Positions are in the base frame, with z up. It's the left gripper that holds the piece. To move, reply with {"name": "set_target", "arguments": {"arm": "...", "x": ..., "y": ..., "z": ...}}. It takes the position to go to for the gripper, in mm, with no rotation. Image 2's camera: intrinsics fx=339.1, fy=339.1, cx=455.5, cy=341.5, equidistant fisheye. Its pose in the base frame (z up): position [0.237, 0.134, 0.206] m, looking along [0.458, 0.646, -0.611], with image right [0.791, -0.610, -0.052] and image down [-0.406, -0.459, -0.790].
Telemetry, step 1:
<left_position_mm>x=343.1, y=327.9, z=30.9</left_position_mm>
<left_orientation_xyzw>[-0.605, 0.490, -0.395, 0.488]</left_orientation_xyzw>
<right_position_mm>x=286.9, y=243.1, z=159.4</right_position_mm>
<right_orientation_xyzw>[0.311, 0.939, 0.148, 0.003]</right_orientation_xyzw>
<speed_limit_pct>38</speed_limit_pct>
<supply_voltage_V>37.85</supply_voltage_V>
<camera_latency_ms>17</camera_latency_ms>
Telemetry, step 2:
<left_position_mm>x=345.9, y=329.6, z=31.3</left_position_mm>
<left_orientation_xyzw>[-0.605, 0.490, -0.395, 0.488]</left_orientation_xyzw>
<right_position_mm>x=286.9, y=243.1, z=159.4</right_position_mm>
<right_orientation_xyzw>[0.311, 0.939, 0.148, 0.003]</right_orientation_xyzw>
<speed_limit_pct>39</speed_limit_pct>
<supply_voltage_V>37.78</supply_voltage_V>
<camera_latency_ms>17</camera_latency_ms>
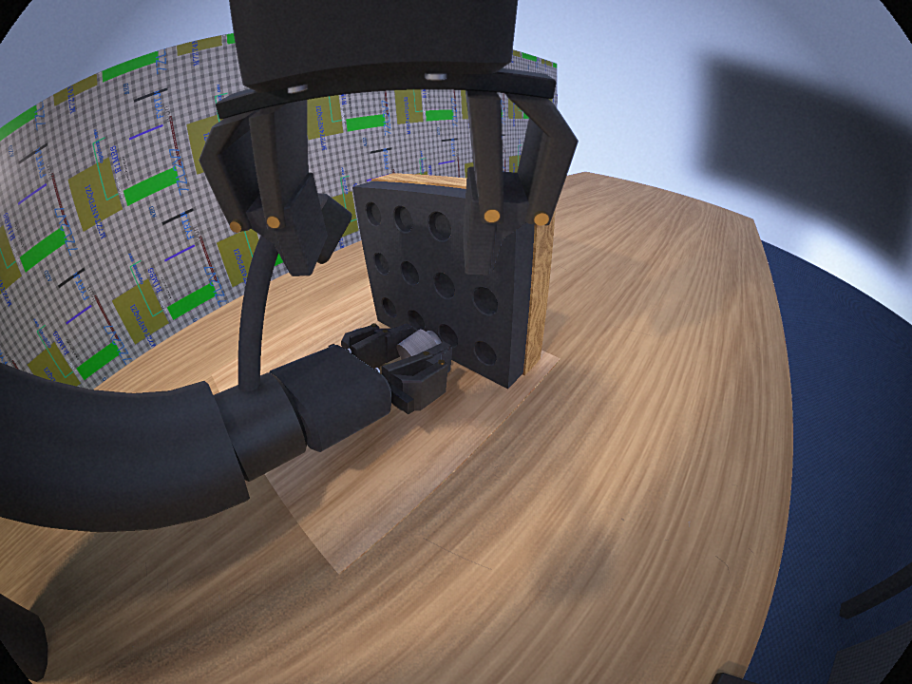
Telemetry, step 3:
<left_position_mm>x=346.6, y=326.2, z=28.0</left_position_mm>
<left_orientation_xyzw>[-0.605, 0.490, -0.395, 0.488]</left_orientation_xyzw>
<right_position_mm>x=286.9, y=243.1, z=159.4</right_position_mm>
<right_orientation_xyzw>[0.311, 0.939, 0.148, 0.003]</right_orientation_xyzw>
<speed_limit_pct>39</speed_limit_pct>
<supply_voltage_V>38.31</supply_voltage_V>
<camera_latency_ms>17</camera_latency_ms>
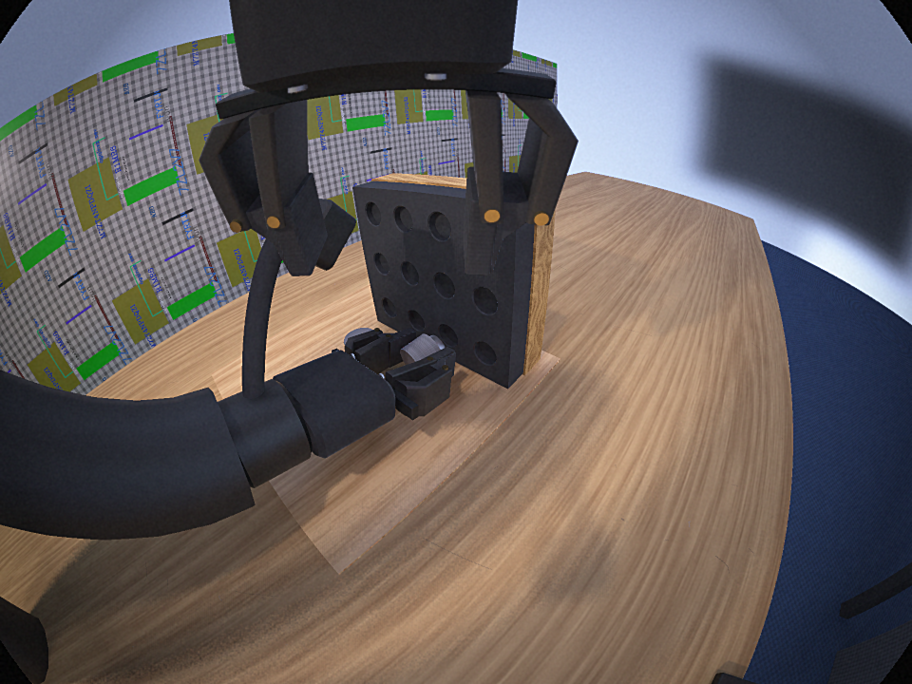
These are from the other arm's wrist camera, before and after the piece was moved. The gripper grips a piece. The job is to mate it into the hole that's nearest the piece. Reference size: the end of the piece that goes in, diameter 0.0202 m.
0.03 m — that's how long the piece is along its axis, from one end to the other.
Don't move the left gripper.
{"name": "set_target", "arguments": {"arm": "left", "x": 346.6, "y": 326.2, "z": 28.0}}
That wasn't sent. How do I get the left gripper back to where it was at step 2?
{"name": "set_target", "arguments": {"arm": "left", "x": 345.9, "y": 329.6, "z": 31.3}}
